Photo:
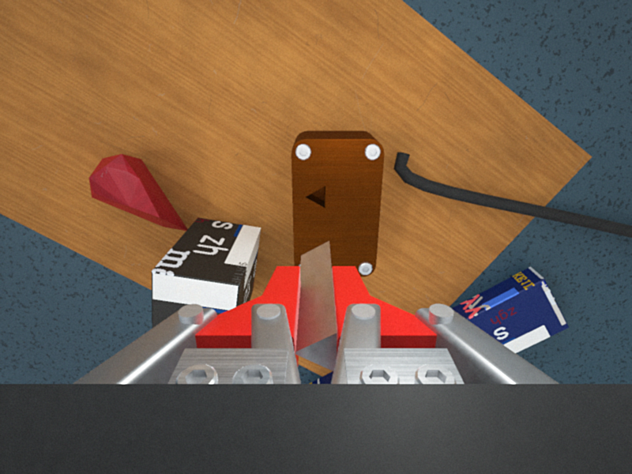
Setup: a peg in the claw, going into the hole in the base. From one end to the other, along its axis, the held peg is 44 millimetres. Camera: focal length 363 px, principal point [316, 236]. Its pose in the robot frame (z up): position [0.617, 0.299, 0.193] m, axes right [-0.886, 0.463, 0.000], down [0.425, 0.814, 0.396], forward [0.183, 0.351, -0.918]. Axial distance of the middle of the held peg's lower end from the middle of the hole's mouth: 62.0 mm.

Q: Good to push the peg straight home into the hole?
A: Yes. It's lined up and straight, so slide it straight in.
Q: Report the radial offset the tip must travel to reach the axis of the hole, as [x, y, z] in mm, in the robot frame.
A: [0.0, 0.0, 0.0]
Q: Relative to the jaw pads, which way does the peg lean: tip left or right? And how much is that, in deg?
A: 0°
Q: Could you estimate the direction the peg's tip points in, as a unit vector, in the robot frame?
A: [0.00, 0.00, -1.00]
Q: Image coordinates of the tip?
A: [319, 255]
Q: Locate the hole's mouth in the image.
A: [318, 197]
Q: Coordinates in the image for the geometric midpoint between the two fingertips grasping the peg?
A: [315, 293]
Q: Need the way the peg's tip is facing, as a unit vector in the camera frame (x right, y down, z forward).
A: [0.00, -0.40, 0.92]
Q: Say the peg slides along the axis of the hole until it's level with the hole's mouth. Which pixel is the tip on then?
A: [318, 197]
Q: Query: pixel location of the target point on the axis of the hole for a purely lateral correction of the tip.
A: [319, 255]
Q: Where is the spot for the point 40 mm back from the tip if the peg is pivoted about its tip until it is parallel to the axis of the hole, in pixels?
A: [321, 338]
